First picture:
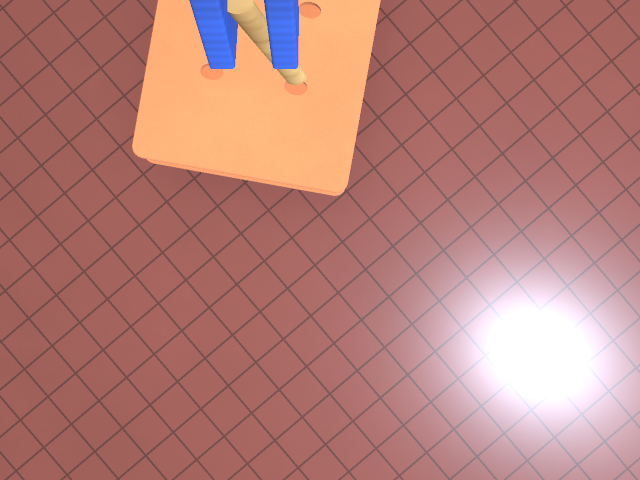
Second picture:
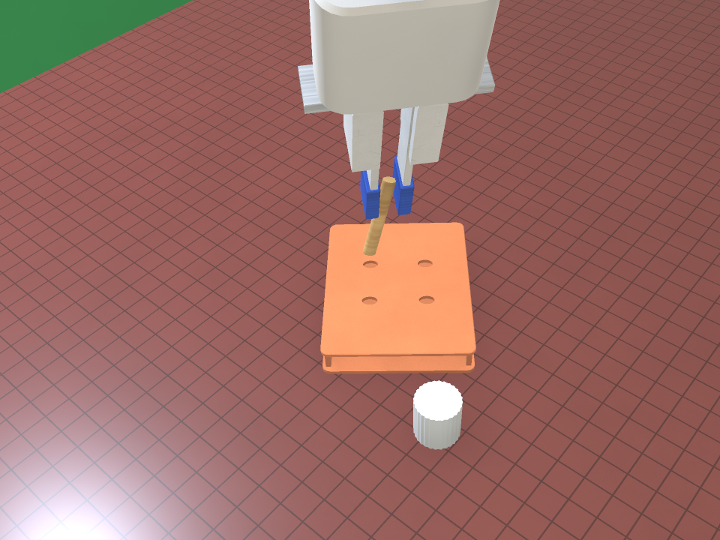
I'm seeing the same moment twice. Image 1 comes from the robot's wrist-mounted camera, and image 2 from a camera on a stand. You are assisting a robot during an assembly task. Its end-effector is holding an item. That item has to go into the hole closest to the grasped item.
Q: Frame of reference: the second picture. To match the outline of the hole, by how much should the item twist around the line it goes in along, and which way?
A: Clockwise, 10.1°.
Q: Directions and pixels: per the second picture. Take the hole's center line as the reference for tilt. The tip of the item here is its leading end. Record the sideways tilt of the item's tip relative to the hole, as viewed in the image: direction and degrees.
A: Left, 13.7°
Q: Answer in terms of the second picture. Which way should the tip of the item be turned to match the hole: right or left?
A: Right
